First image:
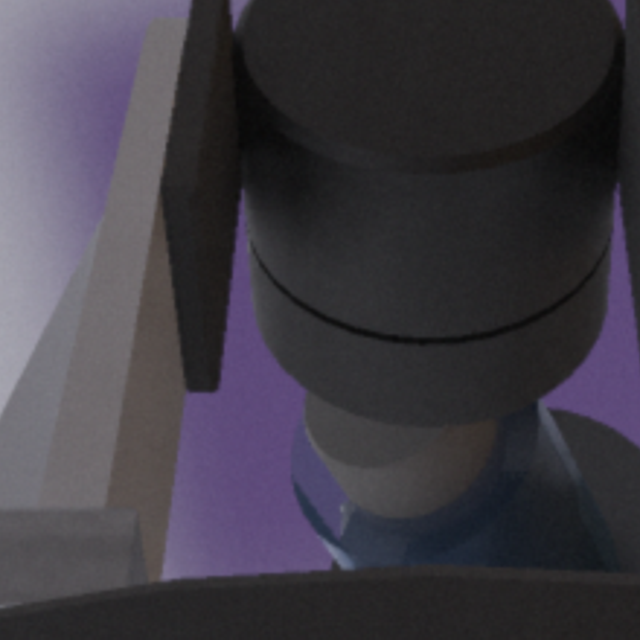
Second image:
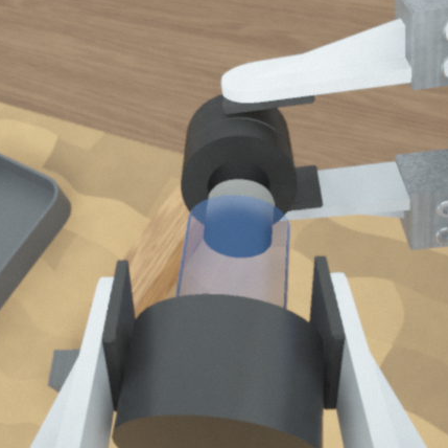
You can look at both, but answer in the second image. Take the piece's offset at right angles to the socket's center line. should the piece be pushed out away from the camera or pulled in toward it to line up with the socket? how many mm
pushed out away from the camera, 3.7 mm

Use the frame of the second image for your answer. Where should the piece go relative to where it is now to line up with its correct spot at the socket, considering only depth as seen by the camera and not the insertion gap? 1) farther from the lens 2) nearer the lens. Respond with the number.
1

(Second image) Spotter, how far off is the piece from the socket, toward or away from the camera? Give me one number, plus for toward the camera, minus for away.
+3.7 mm

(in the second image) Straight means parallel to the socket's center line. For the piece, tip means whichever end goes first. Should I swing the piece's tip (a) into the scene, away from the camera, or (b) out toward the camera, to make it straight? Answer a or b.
a

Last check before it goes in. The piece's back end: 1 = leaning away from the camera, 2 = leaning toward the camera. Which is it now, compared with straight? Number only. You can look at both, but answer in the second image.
1

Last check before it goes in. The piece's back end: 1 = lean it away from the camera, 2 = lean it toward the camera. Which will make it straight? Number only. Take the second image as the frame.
2

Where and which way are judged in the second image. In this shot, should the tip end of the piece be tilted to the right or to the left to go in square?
It should be tilted to the left.

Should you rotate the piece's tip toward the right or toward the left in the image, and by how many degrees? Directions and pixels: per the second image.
Toward the left, 5.9°
